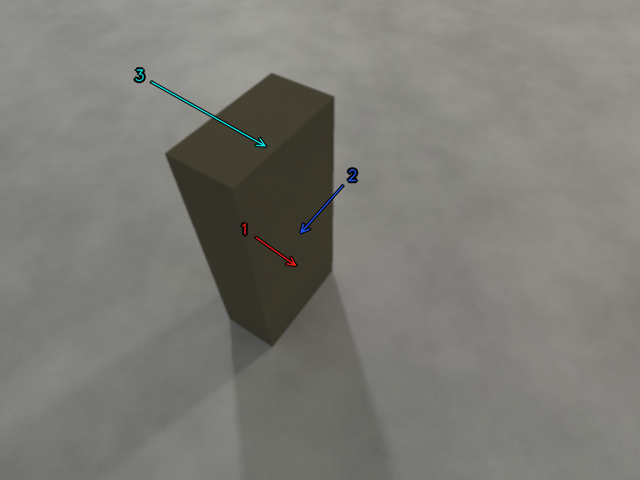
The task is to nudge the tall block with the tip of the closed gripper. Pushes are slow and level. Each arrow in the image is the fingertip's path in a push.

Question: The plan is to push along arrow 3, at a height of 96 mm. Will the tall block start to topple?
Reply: Yes
